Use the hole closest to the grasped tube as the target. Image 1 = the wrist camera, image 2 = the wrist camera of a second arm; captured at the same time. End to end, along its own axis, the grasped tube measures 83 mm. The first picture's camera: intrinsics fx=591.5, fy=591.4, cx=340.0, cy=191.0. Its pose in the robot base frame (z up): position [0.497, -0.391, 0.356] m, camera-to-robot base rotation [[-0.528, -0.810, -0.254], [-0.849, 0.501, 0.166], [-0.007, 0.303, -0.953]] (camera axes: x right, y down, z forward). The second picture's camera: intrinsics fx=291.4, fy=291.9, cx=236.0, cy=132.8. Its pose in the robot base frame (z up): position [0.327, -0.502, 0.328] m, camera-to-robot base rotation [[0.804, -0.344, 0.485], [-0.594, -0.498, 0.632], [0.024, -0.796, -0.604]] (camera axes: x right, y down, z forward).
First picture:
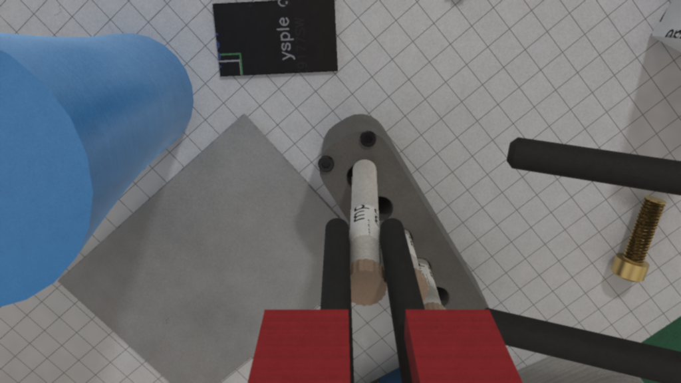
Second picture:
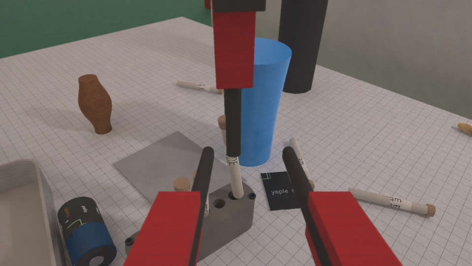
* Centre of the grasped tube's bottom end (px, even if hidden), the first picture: (364, 169)
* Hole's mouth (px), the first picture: (359, 177)
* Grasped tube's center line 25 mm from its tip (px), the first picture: (364, 196)
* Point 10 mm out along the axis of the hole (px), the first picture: (360, 184)
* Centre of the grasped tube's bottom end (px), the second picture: (238, 194)
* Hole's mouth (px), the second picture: (234, 194)
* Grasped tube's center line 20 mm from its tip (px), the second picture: (235, 179)
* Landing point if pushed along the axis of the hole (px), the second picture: (238, 196)
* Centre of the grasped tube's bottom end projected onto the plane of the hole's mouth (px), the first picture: (364, 168)
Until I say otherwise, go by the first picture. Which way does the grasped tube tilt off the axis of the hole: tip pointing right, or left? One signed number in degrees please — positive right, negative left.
2.5
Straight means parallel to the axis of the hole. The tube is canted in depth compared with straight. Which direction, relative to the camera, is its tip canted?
Toward the camera
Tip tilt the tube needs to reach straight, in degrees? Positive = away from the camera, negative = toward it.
+7.8°
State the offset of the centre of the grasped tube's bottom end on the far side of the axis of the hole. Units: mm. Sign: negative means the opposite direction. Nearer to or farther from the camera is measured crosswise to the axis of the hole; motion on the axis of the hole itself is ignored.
-4
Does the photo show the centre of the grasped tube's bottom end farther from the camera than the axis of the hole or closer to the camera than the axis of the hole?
Closer
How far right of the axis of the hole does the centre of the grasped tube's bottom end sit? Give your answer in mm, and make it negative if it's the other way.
2
